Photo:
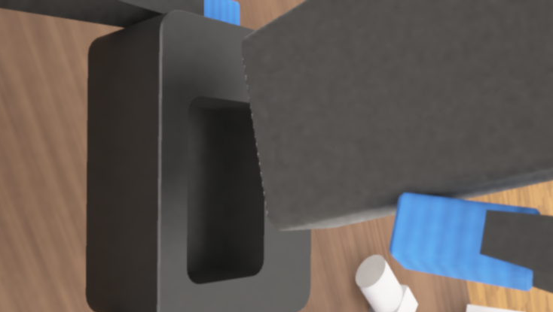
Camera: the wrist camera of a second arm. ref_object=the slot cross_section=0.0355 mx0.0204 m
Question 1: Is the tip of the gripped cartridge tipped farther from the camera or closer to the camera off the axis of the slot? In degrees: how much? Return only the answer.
Closer, 1 deg
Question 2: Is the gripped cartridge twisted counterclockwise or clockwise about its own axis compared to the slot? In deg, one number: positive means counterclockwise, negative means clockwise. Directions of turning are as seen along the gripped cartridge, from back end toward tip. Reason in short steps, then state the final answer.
Across its tip, its midline runs from (273, 53) to (301, 222)
Matched to the slot, that would run from (272, 53) to (302, 222)
So it's rolled about 1° clockwise
Answer: -1
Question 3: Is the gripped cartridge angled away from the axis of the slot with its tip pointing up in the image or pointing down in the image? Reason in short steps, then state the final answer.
Tip at (287, 135)
30 mm back along its center line: (441, 75)
If it were straight, that would be at (446, 124)
The difference has a component of 49.9 px up in the image
At about 7.05 px/mm, that's 49.9 / 7.05 = 7.1 mm
Its back end leans asin(7.1 / 30) = 14° that way, so its tip points down in the image
Answer: Down
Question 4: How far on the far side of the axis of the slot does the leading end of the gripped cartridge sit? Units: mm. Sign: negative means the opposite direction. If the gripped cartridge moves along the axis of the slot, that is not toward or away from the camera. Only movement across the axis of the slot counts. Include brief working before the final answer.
Tip at (287, 135), slot at (228, 190)
Gap along the axis ≈ 14.0 mm
Pushed straight in, it lands at (234, 139)
Its miss has a component of 7.4 px farther from the camera
Scale that way ≈ 3.72 px/mm
Offset = 7.4 / 3.72 = 2.0 mm
Answer: 2.0
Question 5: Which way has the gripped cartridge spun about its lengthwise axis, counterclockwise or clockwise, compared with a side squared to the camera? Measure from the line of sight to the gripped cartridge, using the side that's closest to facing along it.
Clockwise
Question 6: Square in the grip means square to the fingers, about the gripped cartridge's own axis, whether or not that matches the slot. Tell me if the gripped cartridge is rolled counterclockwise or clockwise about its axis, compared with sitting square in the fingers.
Counterclockwise
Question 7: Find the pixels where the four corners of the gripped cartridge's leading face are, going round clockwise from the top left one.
(240, 45), (303, 60), (331, 221), (268, 224)
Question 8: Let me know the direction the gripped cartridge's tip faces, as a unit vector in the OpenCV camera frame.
[-0.66, 0.23, 0.71]
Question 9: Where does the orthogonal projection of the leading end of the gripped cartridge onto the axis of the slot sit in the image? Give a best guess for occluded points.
(281, 191)
